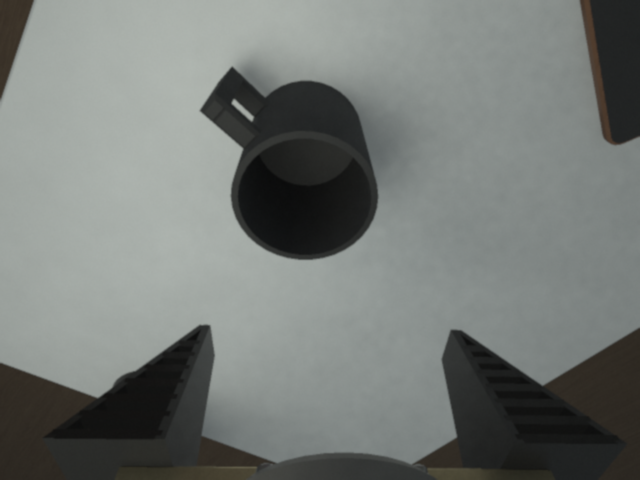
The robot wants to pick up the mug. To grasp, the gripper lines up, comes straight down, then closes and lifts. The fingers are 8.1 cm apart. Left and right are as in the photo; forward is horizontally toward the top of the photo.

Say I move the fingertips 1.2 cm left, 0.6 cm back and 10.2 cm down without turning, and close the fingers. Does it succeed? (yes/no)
yes

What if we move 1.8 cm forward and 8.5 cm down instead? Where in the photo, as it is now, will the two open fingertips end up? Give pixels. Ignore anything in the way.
(241, 179) and (407, 184)

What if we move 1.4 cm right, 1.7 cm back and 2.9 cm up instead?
(249, 449) and (506, 451)
